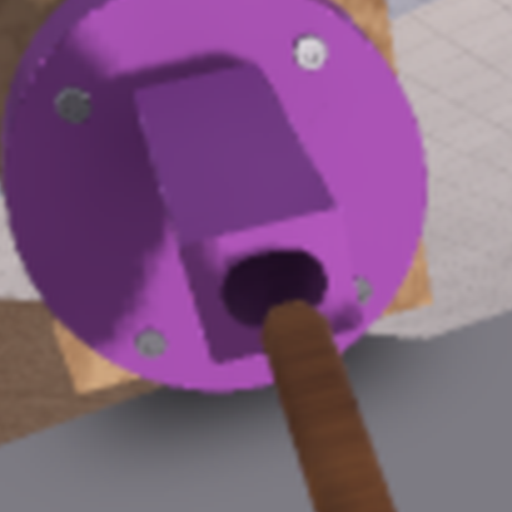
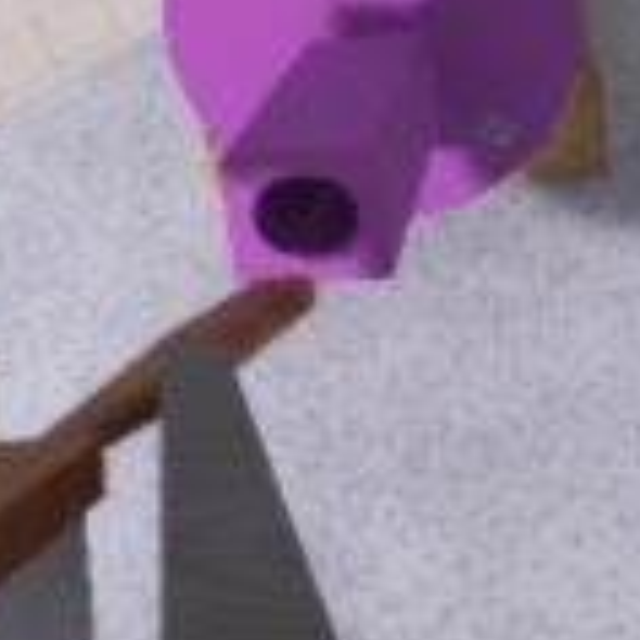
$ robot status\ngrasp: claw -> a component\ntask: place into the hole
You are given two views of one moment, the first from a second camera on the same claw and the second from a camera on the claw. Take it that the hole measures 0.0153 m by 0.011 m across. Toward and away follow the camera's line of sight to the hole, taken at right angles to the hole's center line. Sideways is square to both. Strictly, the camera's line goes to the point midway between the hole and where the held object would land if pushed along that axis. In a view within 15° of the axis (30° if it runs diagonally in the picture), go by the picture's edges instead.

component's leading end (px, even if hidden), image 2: (288, 291)

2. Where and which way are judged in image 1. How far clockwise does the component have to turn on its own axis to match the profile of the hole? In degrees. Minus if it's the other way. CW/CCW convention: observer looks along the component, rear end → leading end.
1

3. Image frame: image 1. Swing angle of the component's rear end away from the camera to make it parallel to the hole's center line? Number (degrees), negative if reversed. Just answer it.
-14
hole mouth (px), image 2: (305, 216)
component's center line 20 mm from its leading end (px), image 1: (323, 415)
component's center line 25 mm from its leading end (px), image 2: (241, 324)
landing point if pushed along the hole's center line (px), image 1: (267, 262)
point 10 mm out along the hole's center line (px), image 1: (287, 319)
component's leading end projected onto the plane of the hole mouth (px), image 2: (310, 245)
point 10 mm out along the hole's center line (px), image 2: (291, 242)

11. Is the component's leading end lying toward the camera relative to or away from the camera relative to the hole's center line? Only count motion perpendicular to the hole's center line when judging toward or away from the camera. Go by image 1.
toward

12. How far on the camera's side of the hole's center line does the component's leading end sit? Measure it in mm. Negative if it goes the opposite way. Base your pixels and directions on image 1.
4.1
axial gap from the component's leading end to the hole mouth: 16.1 mm
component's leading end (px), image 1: (288, 311)
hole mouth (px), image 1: (275, 288)
